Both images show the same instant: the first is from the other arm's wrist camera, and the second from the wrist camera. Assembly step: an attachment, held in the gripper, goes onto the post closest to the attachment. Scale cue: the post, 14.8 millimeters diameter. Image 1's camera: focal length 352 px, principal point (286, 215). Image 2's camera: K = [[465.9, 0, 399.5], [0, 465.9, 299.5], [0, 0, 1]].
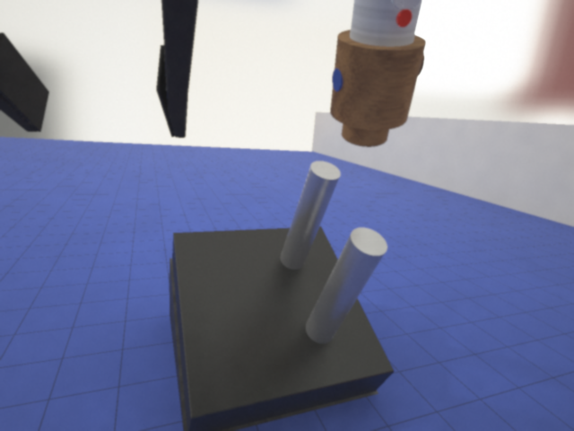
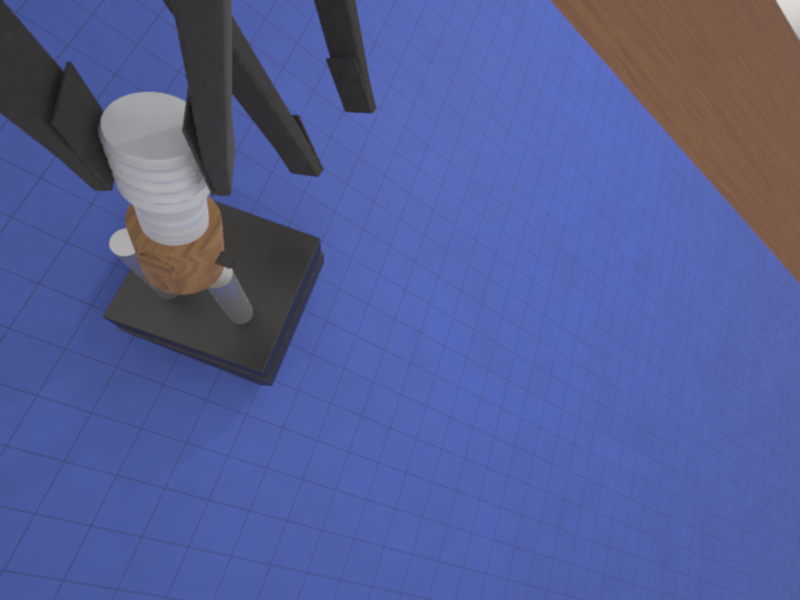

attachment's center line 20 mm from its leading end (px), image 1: (372, 90)
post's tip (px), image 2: (216, 273)
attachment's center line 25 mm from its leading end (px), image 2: (179, 241)
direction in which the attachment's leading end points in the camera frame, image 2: [-0.28, 0.46, 0.85]
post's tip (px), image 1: (325, 170)
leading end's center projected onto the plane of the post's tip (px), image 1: (347, 175)
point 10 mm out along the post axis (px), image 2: (211, 266)
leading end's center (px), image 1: (364, 136)
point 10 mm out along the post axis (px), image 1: (332, 152)
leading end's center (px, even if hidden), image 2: (186, 273)
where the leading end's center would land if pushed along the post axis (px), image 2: (199, 289)
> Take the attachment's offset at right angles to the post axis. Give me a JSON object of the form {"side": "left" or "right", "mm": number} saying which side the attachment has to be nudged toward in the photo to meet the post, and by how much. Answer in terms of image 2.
{"side": "right", "mm": 7}
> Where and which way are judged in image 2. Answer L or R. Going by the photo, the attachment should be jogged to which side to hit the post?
R
